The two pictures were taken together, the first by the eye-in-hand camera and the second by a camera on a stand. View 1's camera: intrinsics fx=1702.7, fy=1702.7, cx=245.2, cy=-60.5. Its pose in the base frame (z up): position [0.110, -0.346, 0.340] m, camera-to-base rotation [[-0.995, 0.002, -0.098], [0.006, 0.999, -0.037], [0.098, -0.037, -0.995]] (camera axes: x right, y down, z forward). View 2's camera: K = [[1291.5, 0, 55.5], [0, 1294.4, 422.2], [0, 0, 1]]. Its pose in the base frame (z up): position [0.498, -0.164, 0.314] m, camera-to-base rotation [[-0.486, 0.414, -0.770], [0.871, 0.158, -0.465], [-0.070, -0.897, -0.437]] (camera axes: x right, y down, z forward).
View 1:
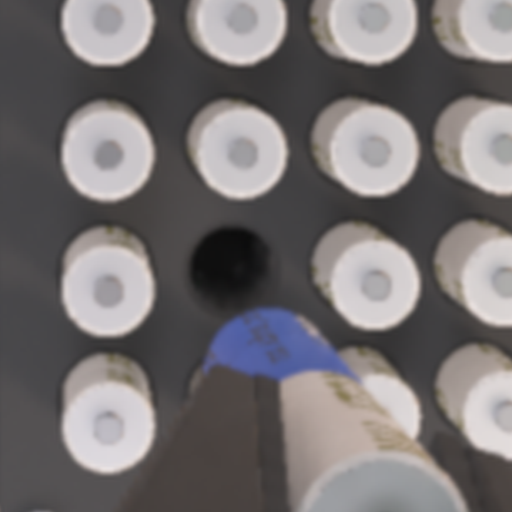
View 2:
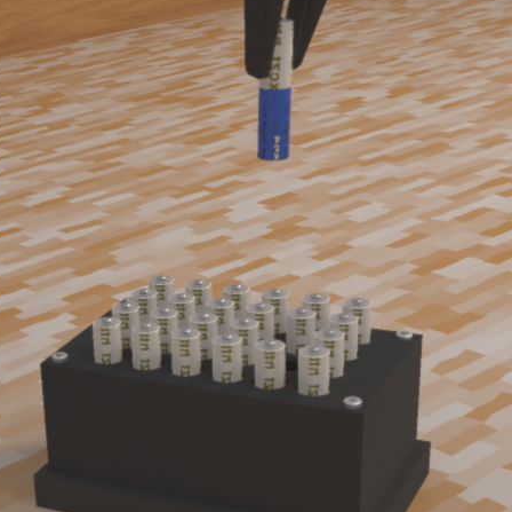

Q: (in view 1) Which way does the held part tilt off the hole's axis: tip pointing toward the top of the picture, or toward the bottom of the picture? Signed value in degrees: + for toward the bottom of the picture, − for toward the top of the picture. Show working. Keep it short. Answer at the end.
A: Tip at (266, 371)
30 mm back along its center line: (336, 475)
If it were straight, that would be at (317, 471)
The difference has a component of 4.1 px toward the bottom of the picture
At about 15.6 px/mm, that's 4.1 / 15.6 = 0.3 mm
Its tail end leans asin(0.3 / 30) = 1° that way, so its tip points toward the top of the picture
Answer: -1
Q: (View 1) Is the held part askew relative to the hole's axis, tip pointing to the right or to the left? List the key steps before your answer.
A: Tip at (266, 371)
30 mm back along its center line: (336, 475)
If it were straight, that would be at (317, 471)
The difference has a component of 18.3 px to the right
At about 15.29 px/mm, that's 18.3 / 15.29 = 1.2 mm
Its tail end leans asin(1.2 / 30) = 2° that way, so its tip points to the left
Answer: Left
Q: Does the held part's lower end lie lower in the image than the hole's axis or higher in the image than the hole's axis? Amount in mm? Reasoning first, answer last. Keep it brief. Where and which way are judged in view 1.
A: Tip at (266, 371), hole at (232, 269)
Gap along the axis ≈ 76.4 mm
Pushed straight in, it lands at (200, 242)
Its miss has a component of 27.5 px toward the top of the picture
Scale that way ≈ 7.92 px/mm
Offset = 27.5 / 7.92 = 3.5 mm
Answer: 3.5 mm higher
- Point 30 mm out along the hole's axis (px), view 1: (257, 311)
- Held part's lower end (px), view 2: (273, 157)
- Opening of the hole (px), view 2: (285, 364)
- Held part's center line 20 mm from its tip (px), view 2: (274, 96)
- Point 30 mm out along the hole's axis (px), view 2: (286, 285)
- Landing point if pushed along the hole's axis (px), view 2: (272, 367)
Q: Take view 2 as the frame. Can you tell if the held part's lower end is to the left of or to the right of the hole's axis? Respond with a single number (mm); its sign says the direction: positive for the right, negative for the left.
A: -4.7
